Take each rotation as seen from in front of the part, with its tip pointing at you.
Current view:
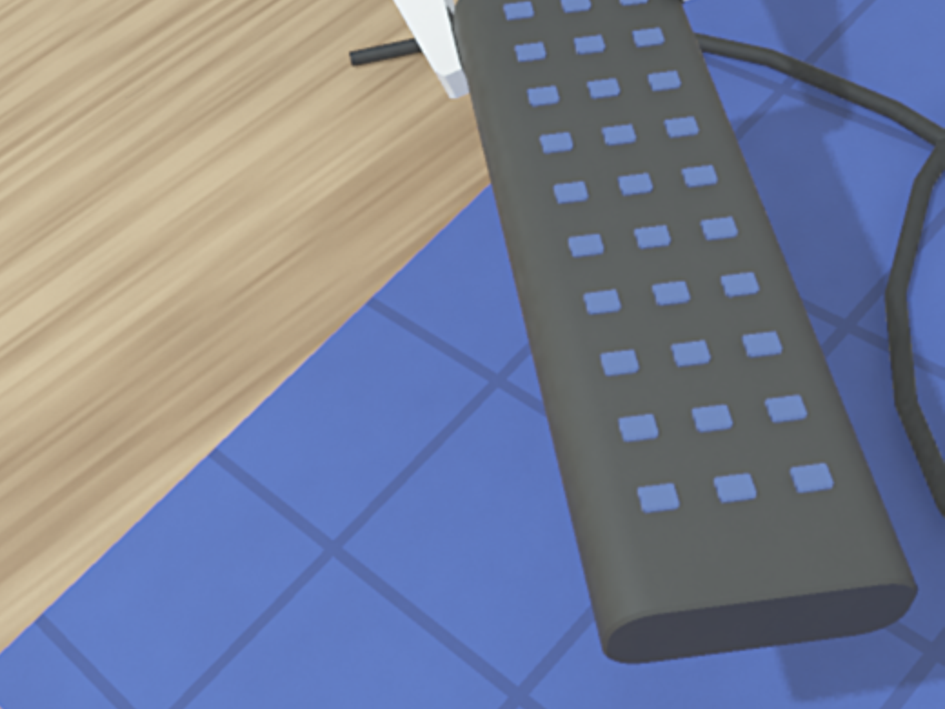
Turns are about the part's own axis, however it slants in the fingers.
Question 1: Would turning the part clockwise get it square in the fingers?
no
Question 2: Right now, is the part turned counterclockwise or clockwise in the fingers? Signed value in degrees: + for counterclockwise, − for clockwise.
-21
